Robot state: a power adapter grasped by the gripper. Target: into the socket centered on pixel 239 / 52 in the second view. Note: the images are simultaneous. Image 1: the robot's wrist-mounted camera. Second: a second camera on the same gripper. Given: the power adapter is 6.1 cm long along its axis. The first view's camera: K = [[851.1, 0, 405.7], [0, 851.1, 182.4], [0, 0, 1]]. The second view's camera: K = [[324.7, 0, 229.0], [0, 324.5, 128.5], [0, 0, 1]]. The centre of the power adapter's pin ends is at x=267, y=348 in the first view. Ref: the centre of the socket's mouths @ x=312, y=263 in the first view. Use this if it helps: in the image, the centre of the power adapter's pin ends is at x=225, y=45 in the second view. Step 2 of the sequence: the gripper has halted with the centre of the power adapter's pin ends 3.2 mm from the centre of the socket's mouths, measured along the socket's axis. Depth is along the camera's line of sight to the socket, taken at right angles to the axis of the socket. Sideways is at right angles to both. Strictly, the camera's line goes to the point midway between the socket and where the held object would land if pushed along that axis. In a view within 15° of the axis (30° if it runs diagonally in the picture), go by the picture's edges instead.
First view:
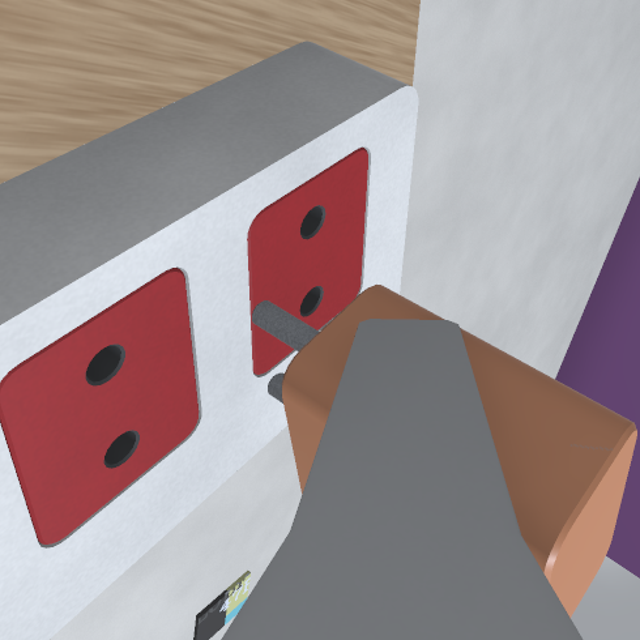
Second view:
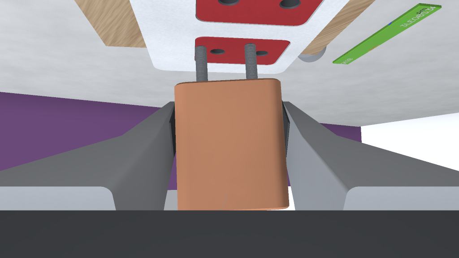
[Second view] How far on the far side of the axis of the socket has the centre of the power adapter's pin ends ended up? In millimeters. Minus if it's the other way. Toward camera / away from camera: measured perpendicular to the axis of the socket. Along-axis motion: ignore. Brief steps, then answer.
The second view: tip at x=225, y=45, socket at x=239, y=52
The first view: tip at x=267, y=348, socket at x=312, y=263
Let g be the gap along the axis, d the offset away from the second view's camera, and s the offset to the right in the second view
s ≈ -5.7 mm
In the second view it looks -2.6 mm out along the axis: 0.94 g + 0.35 d + 0.01 s = -2.6
In the first view it looks 16.4 mm across the axis (down is positive): -0.84 d - 0.54 s = 16.4
Solving: g = 3.2 mm, d = -15.9 mm
So: -15.9
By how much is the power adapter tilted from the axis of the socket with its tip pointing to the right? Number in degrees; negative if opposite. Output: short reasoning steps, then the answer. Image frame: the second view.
Tip at x=225, y=45
50 mm back along its center line: x=231, y=176
If it were straight, that would be at x=225, y=176
The difference has a component of 6.6 px to the right
At about 2.73 px/mm, that's 6.6 / 2.73 = 2.4 mm
Its tail end leans asin(2.4 / 50) = 3° that way, so its tip points to the left
So: -3
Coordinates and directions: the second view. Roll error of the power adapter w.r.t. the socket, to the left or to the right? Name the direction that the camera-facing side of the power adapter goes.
left
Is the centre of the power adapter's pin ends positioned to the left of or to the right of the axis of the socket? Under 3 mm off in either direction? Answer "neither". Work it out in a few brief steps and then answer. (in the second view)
Tip at x=225, y=45, socket at x=239, y=52
Gap along the axis ≈ 3.2 mm
Pushed straight in, it lands at x=225, y=37
Its miss has a component of 13.9 px to the left
Scale that way ≈ 2.43 px/mm
Offset = 13.9 / 2.43 = 5.7 mm
So: left
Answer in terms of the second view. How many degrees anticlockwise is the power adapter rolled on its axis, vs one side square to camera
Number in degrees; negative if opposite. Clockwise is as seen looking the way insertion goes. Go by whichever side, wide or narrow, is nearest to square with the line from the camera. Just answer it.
0
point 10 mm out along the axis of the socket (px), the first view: x=355, y=288
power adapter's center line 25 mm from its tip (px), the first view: x=380, y=421
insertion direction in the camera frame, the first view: [-0.80, -0.40, 0.45]
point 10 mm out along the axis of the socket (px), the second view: x=239, y=74
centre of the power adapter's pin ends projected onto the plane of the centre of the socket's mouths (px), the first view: x=253, y=339
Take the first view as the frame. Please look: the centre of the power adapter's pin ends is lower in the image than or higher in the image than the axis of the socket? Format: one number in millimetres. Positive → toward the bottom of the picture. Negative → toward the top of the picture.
16.6
